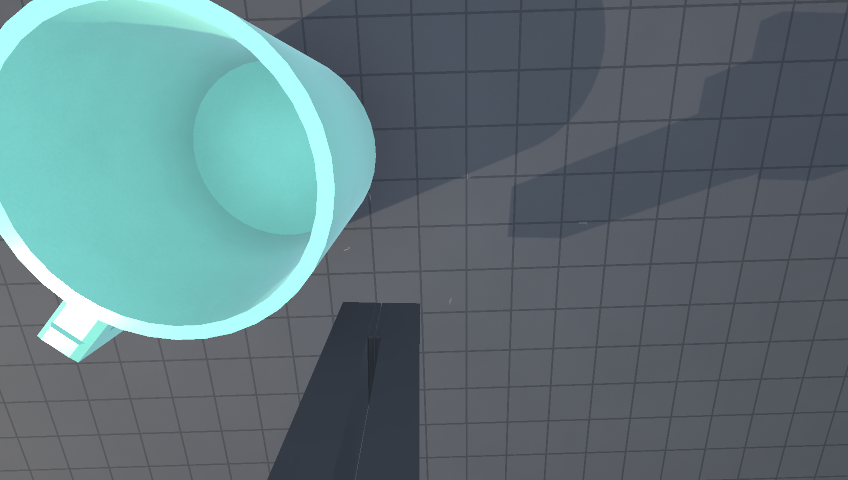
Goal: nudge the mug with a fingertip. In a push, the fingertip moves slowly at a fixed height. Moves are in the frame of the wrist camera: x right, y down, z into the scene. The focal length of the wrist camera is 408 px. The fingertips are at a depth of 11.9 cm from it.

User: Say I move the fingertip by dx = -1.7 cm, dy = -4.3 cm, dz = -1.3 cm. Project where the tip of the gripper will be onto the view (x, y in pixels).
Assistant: (309, 179)

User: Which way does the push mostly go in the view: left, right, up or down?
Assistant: up

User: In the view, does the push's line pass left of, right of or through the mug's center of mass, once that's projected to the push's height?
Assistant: Right of it

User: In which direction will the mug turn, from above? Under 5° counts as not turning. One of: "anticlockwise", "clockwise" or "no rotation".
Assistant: anticlockwise

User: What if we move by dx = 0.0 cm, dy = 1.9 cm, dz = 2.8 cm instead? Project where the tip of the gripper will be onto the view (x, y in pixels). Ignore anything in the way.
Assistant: (389, 369)

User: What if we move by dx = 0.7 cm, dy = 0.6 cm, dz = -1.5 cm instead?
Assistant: (402, 370)

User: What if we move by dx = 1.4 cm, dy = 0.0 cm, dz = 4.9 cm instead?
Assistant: (427, 306)

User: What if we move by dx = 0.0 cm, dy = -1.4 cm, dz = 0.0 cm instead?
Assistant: (381, 285)

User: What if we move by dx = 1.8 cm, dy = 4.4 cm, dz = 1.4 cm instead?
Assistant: (442, 459)
